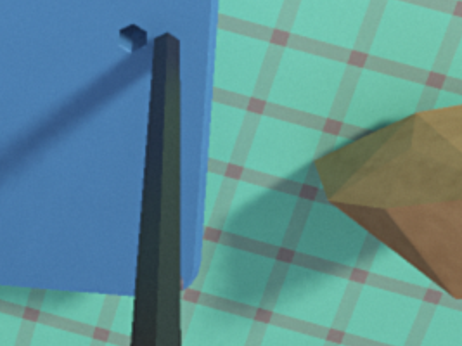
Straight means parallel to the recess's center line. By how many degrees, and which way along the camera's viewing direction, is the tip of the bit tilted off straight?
10° away from the camera

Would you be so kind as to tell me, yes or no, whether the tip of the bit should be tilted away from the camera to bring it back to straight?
No

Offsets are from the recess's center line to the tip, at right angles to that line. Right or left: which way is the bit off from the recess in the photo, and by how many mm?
Right, 6 mm

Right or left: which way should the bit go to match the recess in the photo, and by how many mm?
Left, 6 mm

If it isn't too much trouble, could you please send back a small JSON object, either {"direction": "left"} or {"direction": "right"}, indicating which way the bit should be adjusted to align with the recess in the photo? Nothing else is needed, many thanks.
{"direction": "left"}

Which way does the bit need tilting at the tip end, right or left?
Left

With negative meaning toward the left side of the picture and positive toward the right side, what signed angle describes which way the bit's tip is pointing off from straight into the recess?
+3°
